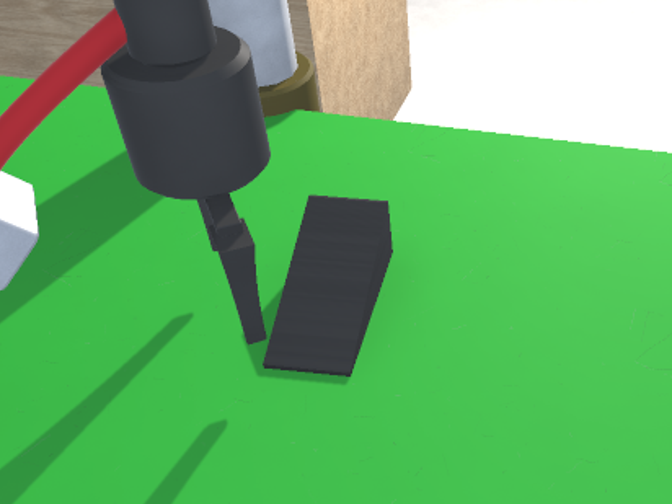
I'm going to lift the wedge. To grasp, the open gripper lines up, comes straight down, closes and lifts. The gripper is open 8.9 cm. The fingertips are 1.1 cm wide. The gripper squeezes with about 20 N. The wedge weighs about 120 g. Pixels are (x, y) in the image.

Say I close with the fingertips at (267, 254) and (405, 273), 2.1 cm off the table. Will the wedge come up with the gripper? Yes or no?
Yes
